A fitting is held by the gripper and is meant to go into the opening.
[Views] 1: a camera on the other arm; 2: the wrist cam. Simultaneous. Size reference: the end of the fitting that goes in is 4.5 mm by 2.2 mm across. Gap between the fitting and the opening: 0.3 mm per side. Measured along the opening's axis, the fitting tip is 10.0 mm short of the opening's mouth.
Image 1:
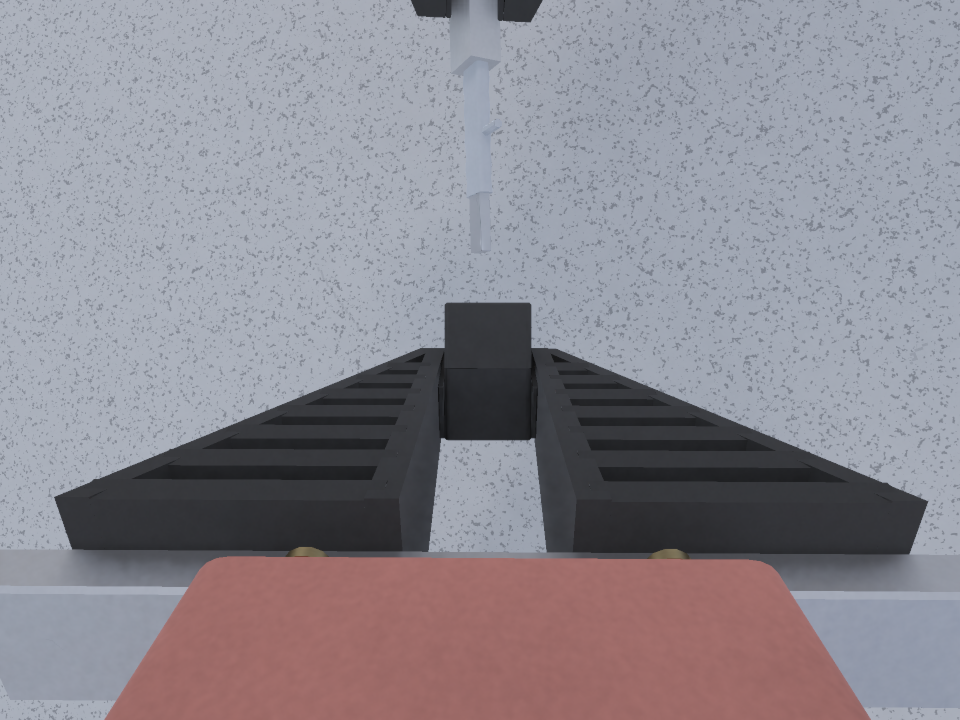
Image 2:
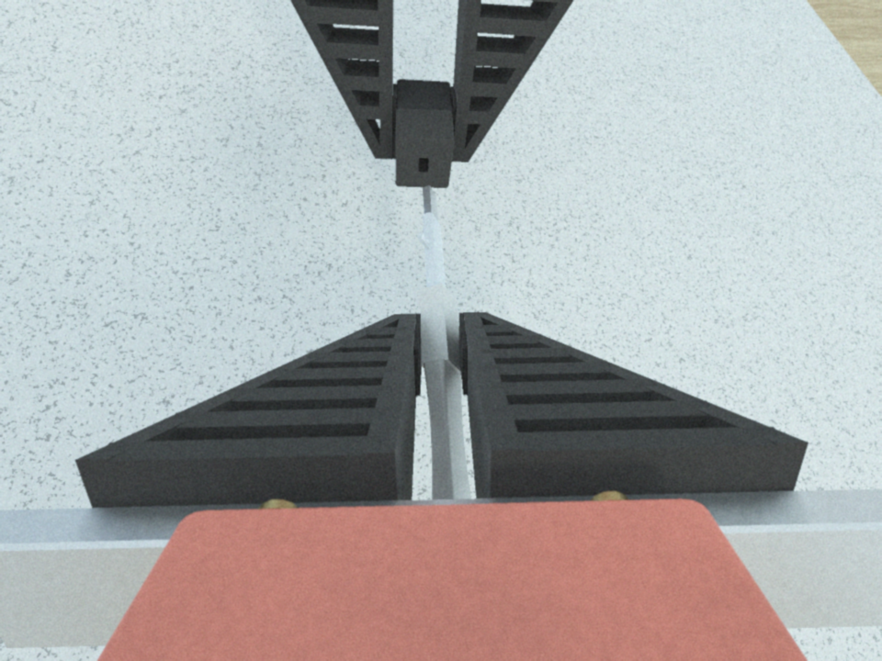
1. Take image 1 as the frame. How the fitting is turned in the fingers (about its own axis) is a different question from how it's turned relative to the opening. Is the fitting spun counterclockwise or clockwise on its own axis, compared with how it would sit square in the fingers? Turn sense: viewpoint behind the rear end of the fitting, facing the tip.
Counterclockwise
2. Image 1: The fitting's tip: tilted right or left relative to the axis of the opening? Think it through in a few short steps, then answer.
Tip at (480, 252)
30 mm back along its center line: (476, 91)
If it were straight, that would be at (481, 93)
The difference has a component of 4.9 px left
At about 5.27 px/mm, that's 4.9 / 5.27 = 0.9 mm
Its rear end leans asin(0.9 / 30) = 2° that way, so its tip points right
Final answer: Right
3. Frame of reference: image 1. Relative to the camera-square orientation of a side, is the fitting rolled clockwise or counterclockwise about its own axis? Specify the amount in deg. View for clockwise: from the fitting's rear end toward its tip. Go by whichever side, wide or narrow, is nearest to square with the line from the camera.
Counterclockwise, 28°
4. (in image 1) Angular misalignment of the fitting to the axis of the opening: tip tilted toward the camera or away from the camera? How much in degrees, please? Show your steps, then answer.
Tip at (480, 252)
30 mm back along its center line: (476, 91)
If it were straight, that would be at (481, 93)
The difference has a component of 1.7 px toward the camera
At about 2.16 px/mm, that's 1.7 / 2.16 = 0.8 mm
Its rear end leans asin(0.8 / 30) = 2° that way, so its tip points away from the camera
Final answer: Away, 2°
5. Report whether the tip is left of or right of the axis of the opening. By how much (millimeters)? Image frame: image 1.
Left, 1.4 mm
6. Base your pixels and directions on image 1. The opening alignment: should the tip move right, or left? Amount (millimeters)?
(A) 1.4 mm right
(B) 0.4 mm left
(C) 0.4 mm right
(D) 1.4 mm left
A
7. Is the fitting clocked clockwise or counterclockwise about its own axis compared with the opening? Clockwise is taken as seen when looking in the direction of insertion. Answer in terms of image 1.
Counterclockwise
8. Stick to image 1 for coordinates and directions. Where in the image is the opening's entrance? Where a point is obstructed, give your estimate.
(488, 304)
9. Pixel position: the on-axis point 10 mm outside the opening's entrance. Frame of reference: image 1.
(488, 252)
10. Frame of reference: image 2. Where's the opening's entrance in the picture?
(423, 165)
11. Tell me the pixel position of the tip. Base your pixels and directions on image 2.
(429, 191)
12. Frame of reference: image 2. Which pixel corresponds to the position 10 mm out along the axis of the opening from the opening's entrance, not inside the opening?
(424, 191)
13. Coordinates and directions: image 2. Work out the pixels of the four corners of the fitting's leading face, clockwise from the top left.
(422, 187), (429, 184), (436, 195), (429, 198)
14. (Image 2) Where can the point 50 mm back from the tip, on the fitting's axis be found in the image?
(441, 354)
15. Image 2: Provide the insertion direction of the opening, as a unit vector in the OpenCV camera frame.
[-0.03, -0.86, 0.50]
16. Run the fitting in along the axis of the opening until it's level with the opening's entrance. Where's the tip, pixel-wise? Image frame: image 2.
(428, 165)
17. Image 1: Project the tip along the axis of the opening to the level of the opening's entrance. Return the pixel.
(480, 304)
